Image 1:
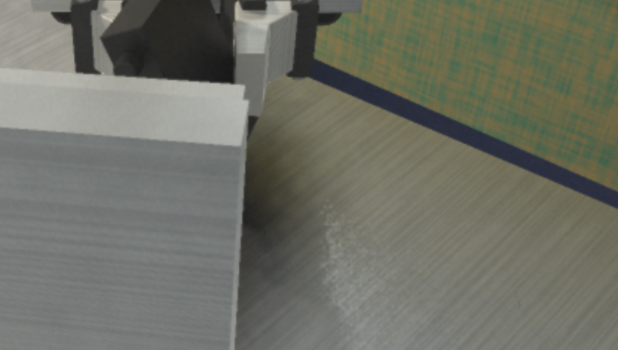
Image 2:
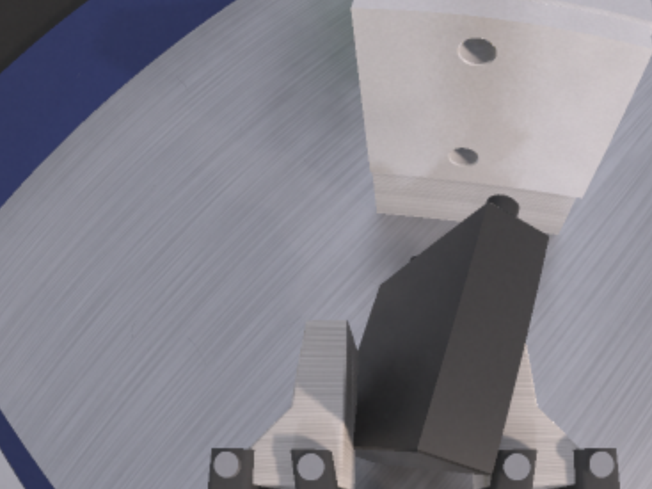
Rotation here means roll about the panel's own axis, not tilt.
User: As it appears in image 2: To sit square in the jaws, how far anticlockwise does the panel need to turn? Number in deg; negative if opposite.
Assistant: 24

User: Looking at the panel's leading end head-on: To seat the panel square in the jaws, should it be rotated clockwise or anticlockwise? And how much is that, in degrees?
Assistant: Clockwise, 24 deg
